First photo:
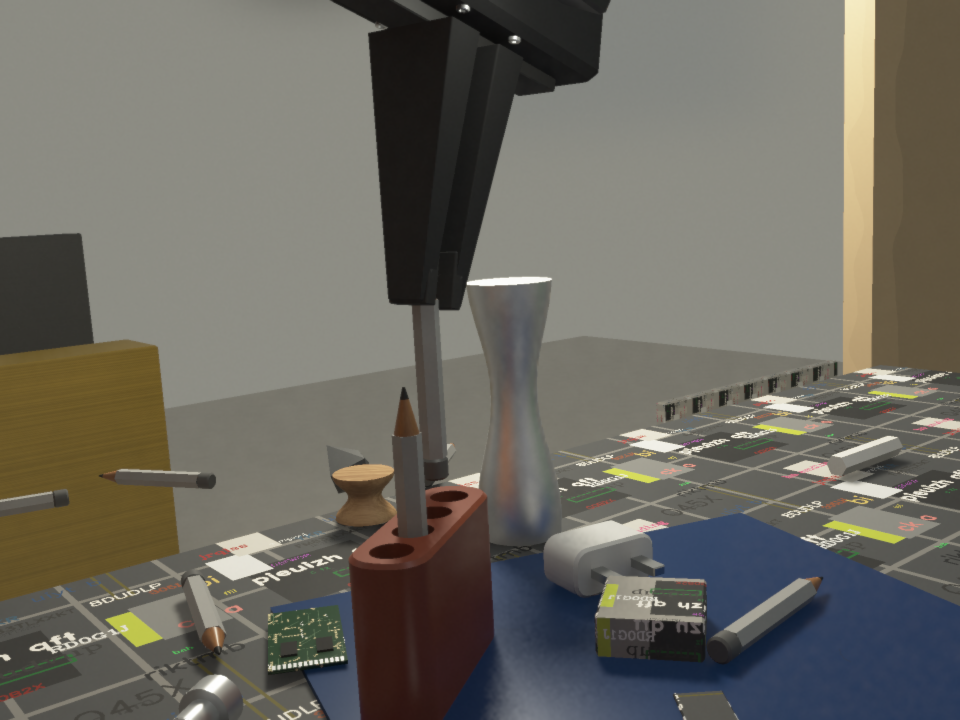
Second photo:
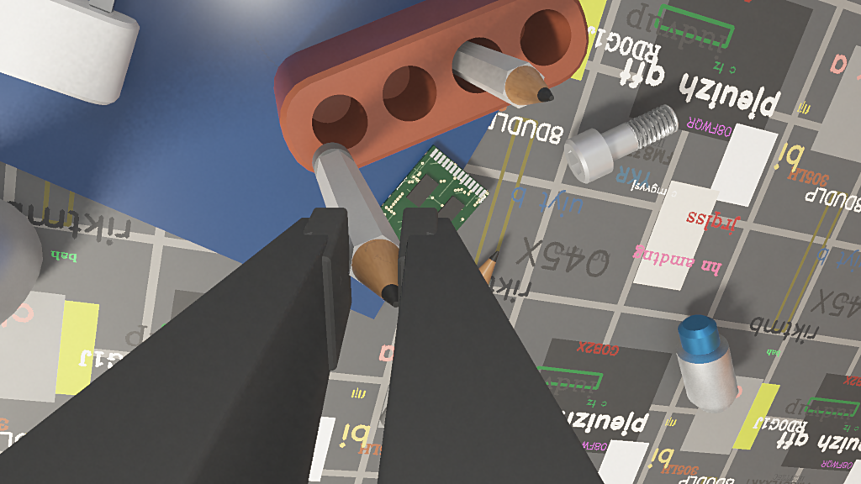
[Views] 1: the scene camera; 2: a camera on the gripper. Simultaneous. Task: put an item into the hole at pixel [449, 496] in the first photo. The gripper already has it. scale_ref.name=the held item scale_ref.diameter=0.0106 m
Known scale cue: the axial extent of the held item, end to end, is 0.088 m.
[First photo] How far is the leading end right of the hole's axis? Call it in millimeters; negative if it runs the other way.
-4.9

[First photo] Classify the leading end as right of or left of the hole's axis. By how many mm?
4.9 mm left
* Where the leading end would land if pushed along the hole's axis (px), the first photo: (436,491)

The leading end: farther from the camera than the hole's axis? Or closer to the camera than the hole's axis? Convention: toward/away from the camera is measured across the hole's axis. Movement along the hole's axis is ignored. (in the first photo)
Farther

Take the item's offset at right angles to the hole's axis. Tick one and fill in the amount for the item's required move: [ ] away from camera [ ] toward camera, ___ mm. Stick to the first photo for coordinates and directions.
Toward camera, 8.3 mm
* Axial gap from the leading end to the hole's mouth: 5.5 mm
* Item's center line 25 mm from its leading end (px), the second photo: (343,187)
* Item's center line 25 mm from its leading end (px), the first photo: (432,417)
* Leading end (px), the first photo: (435,477)
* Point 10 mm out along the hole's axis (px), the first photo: (447,471)
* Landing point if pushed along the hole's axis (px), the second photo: (329,156)
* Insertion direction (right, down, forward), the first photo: [0.05, 0.99, 0.16]
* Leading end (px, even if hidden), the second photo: (331,161)
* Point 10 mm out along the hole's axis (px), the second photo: (344,130)
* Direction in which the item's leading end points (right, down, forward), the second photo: [-0.24, -0.35, 0.90]
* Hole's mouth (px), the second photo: (340,122)
